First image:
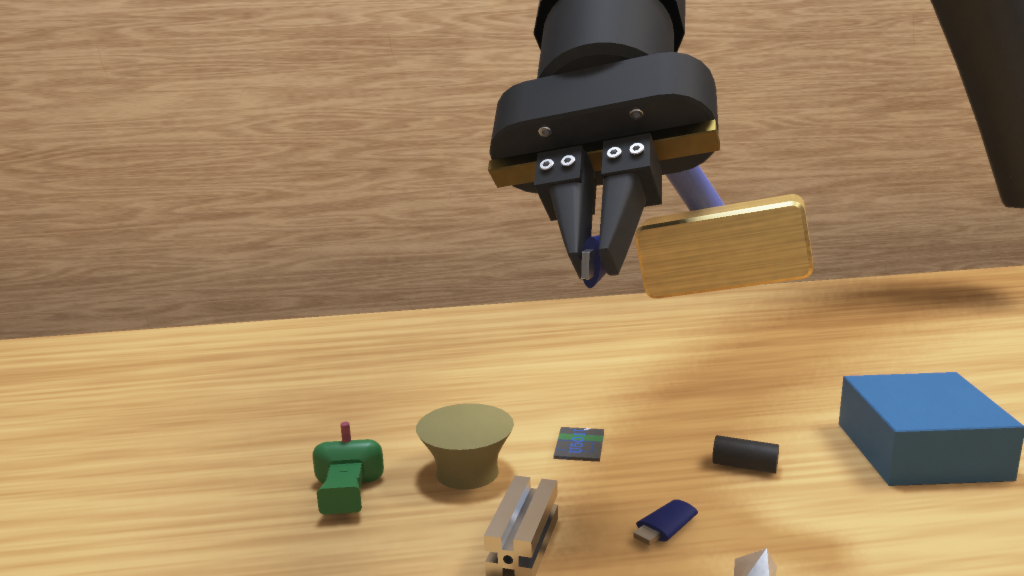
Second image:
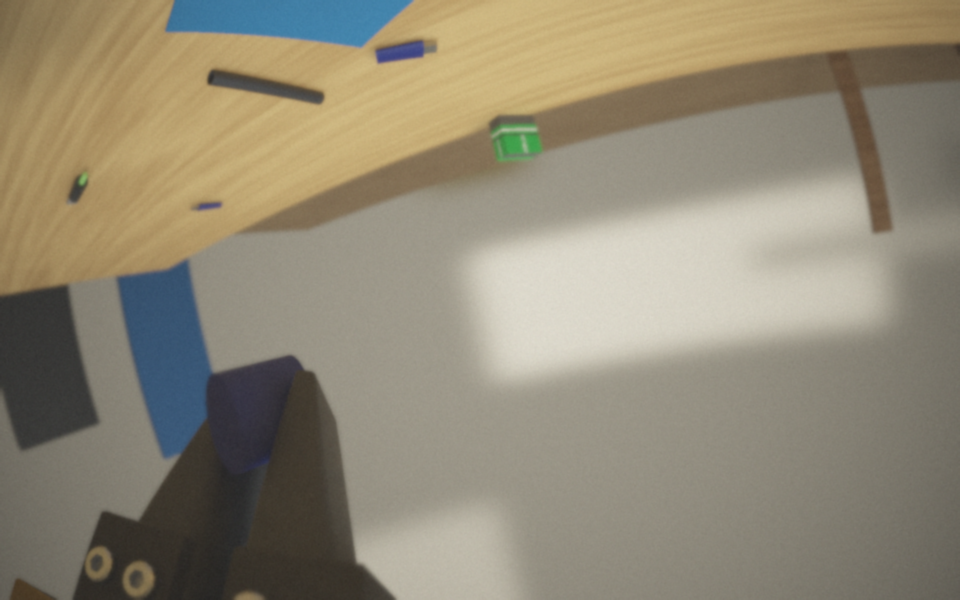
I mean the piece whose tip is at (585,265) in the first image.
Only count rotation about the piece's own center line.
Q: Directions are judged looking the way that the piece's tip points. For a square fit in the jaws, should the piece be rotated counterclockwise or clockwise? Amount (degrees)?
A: clockwise, 10.9 degrees
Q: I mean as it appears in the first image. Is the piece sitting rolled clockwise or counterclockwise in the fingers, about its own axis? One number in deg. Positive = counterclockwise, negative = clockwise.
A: -10.9
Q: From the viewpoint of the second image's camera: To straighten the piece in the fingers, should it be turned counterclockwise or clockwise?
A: clockwise
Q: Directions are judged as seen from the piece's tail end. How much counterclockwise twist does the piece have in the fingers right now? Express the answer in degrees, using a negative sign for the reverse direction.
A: 10.9
